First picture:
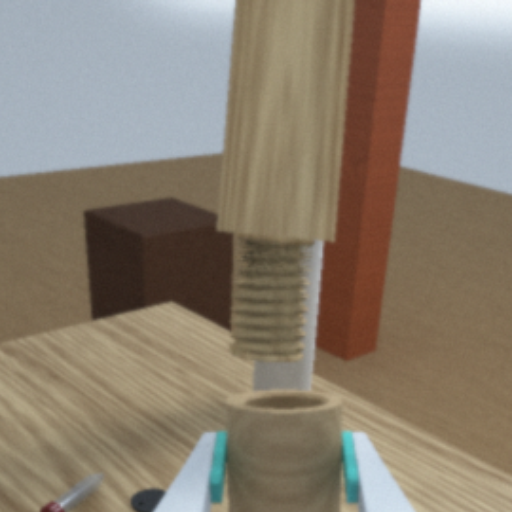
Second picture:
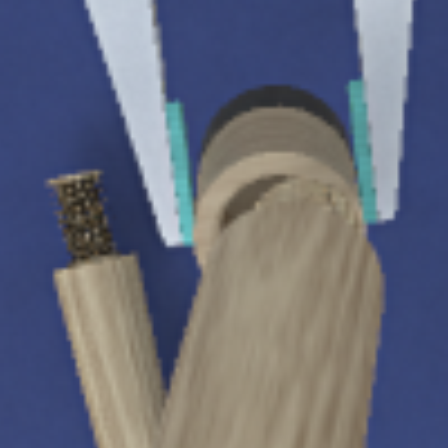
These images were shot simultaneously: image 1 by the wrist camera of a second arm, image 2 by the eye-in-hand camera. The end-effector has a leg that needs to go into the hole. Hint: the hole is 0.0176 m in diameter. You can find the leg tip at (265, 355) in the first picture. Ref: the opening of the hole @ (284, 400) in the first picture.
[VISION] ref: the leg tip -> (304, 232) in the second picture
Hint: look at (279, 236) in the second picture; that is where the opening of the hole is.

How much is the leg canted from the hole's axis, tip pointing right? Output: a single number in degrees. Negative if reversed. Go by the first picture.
-5
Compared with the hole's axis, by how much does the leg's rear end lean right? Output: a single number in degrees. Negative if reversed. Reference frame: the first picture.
5
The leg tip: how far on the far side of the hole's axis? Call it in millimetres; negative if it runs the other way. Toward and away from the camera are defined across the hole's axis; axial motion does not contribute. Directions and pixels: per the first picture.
-3.5
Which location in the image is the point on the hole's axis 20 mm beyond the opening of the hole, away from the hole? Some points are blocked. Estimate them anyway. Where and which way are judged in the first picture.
(284, 304)
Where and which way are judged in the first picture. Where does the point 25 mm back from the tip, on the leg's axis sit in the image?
(276, 229)
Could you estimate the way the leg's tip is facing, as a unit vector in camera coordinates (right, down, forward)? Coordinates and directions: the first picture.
[-0.09, 0.96, 0.28]
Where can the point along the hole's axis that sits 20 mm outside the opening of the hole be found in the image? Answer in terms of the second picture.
(281, 284)
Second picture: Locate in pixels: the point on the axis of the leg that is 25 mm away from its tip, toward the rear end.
(291, 293)
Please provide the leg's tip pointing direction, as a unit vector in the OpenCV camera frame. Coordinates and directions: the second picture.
[0.08, -0.46, 0.88]
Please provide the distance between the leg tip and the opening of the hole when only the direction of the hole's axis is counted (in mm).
9.9 mm
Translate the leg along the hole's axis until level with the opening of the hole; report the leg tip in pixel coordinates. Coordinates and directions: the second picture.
(302, 209)
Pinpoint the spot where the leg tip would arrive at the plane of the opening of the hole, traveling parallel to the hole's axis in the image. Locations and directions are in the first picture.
(266, 403)
